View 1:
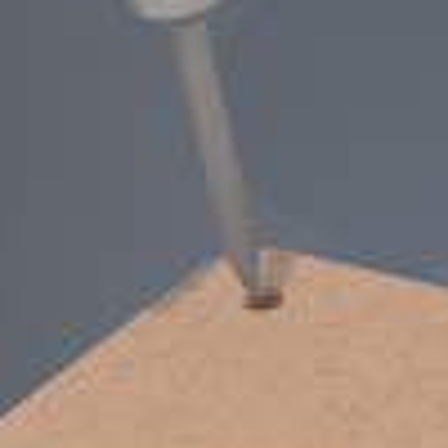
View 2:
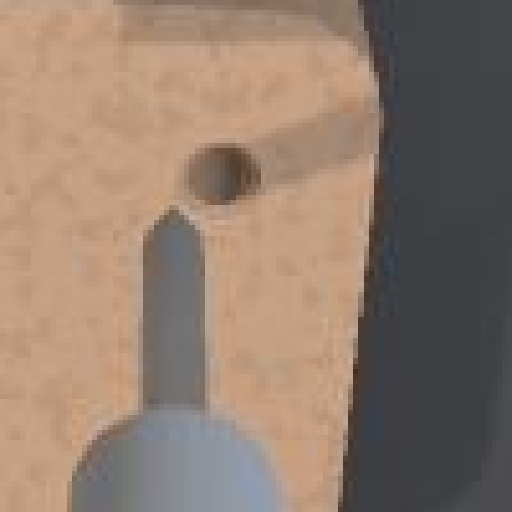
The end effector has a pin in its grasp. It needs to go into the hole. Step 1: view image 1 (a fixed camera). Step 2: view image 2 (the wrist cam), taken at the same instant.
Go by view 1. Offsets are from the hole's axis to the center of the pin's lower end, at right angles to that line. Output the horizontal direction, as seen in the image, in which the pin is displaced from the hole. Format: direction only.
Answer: left
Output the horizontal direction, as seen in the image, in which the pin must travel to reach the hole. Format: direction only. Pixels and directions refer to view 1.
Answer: right
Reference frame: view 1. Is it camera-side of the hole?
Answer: Yes.
